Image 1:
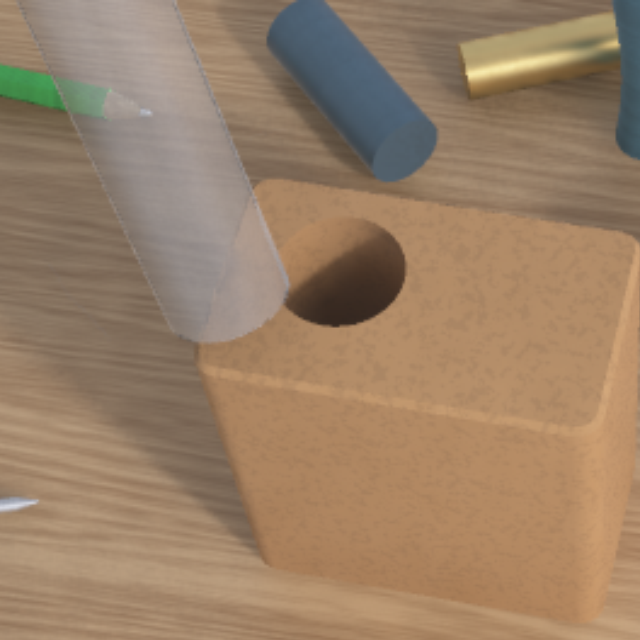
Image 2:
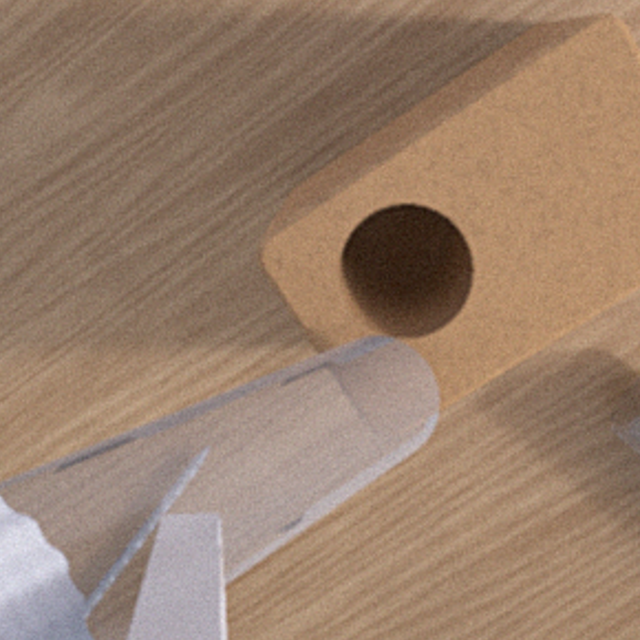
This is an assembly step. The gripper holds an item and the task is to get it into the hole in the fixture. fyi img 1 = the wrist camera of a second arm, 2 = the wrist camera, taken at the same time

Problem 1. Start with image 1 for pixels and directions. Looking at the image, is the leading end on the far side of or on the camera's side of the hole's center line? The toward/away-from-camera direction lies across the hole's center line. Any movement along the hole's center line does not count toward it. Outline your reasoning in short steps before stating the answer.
Leading end at [230, 305], hole at [339, 271]
Gap along the axis ≈ 6.4 mm
Pushed straight in, it lands at [236, 327]
Its miss has a component of 31.7 px towards the camera
Scale that way ≈ 5.01 px/mm
Offset = 31.7 / 5.01 = 6.3 mm
Answer: Camera's side

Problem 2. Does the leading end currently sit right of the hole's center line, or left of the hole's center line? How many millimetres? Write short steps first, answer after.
Leading end at [230, 305], hole at [339, 271]
Gap along the axis ≈ 6.4 mm
Pushed straight in, it lands at [236, 327]
Its miss has a component of 113.6 px left
Scale that way ≈ 6.11 px/mm
Offset = 113.6 / 6.11 = 18.6 mm
Answer: 18.6 mm left

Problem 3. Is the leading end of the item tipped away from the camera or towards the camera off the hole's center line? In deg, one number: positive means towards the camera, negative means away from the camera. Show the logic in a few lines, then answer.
If it were straight, the item would be seen about 36° from end-on
It's seen about 56° from end-on
Its rear end leans 56 - 36 = 20° away from the camera, so its leading end points towards the camera
Answer: 20

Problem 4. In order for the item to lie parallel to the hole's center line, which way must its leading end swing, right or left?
Left
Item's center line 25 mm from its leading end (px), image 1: [174, 177]
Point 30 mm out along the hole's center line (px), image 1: [316, 155]
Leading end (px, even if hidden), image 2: [381, 397]
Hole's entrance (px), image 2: [406, 272]
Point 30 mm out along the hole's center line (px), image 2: [410, 309]
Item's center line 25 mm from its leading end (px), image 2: [321, 430]
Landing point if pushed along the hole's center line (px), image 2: [381, 387]
